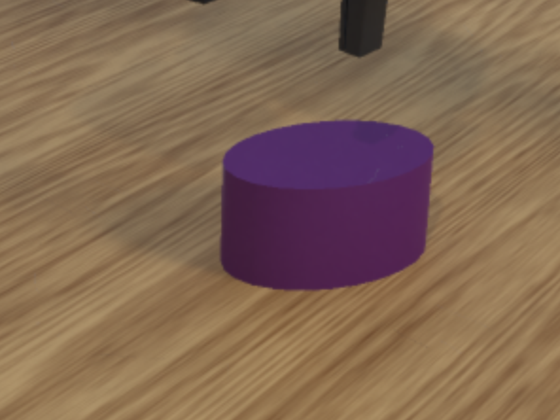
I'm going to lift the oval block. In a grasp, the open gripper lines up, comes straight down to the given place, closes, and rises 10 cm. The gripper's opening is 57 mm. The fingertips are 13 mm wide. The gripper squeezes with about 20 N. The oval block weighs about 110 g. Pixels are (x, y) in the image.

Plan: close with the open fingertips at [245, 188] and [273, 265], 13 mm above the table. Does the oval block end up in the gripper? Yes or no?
Yes
